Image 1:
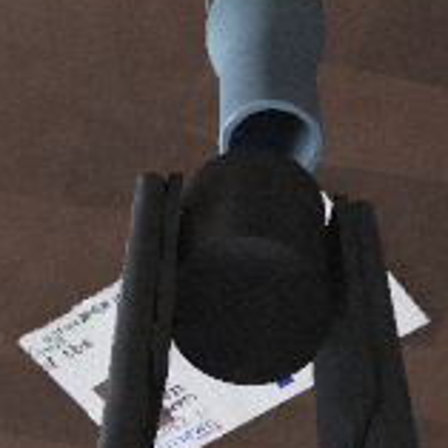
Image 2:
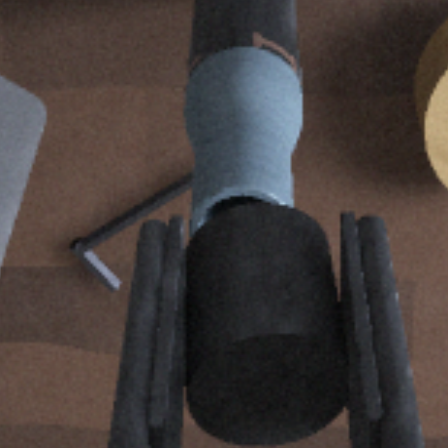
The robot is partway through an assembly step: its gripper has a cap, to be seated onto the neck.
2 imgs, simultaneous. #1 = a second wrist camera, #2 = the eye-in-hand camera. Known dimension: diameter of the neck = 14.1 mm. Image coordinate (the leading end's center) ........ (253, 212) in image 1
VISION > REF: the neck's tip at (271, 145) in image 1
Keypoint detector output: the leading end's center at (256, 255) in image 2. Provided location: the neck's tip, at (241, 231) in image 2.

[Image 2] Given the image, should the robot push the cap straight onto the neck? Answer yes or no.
No. Tilt the cap's back end 5 degrees left and 7 degrees to the near side, pivoting on its leading end. Move the cap 1.9 mm left and 3.8 mm to the far side. Then push it straight on.

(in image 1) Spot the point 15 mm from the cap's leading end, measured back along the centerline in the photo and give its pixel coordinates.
(248, 294)

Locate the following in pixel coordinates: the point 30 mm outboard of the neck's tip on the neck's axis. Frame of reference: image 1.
(282, 335)

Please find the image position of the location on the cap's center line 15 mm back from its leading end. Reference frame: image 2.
(268, 368)

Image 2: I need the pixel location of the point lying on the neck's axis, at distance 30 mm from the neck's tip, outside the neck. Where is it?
(239, 438)

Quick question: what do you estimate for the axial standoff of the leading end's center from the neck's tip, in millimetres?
8.4 mm

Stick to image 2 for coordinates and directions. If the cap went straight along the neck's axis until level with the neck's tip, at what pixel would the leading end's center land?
(256, 208)

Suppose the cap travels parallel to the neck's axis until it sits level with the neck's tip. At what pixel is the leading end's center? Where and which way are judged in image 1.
(252, 166)

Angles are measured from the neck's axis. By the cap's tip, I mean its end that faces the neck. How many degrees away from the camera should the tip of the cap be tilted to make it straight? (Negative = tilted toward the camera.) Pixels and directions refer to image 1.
-8°
